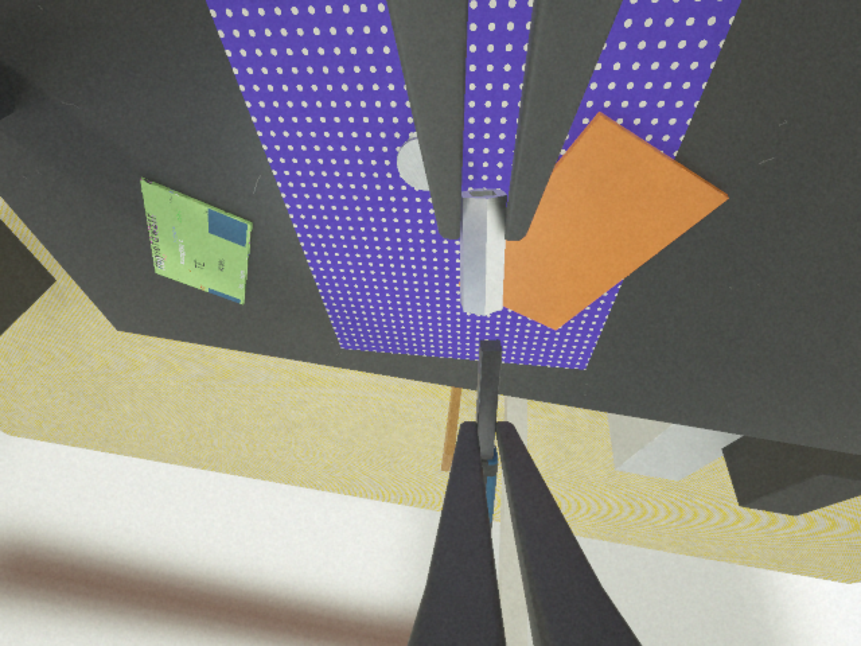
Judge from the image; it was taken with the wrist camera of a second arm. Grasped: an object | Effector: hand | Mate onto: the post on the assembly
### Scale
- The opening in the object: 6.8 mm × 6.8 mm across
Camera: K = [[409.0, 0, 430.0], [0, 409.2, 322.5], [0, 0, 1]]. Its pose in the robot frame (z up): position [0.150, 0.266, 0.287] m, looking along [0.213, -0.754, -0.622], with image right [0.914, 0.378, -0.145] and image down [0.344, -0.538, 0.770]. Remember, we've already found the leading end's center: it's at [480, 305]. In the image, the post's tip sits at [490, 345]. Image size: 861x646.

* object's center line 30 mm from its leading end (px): [482, 209]
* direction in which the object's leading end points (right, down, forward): [0.05, 0.87, 0.49]
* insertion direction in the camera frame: [0.02, 0.86, 0.51]
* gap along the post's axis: 8.6 mm
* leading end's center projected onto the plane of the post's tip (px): [479, 329]
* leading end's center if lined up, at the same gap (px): [492, 320]
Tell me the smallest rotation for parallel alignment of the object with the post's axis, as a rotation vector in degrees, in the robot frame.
[1, 0, -2]
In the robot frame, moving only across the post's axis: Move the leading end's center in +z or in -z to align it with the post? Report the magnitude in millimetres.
+z, 8.3 mm
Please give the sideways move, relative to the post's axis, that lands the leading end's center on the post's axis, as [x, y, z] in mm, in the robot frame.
[2.1, 4.4, 8.3]
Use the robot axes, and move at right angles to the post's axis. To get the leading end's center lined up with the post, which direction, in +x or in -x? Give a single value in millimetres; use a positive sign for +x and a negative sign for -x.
2.1
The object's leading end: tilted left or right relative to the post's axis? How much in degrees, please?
right, 2 deg
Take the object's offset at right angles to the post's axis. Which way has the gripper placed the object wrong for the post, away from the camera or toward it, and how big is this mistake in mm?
Away from the camera, 8.8 mm.
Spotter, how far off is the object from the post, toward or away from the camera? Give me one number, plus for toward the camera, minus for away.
-8.8 mm
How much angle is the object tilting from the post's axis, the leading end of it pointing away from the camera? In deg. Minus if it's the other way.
-1
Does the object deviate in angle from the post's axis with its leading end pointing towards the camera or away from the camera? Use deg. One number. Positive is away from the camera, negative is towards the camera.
-1
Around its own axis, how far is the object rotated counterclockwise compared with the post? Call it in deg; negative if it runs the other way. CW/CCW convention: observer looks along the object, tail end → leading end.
5
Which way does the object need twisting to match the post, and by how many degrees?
Clockwise, 5°
